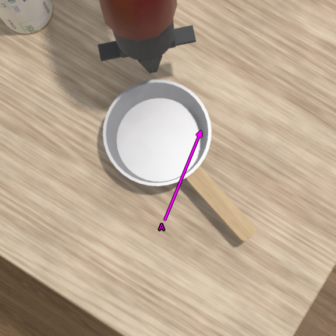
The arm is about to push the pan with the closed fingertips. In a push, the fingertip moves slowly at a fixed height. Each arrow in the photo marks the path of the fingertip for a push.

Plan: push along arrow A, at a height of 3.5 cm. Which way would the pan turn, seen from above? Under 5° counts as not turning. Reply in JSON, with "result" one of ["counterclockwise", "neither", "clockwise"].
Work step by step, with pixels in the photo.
The push goes from [164, 219] to [200, 131].
In the photo, it goes mostly up.
The center of mass is at [162, 141].
The push's line passes right of the center of mass.
Pushing up, right of the center of mass, turns it counterclockwise.
Answer: {"result": "counterclockwise"}
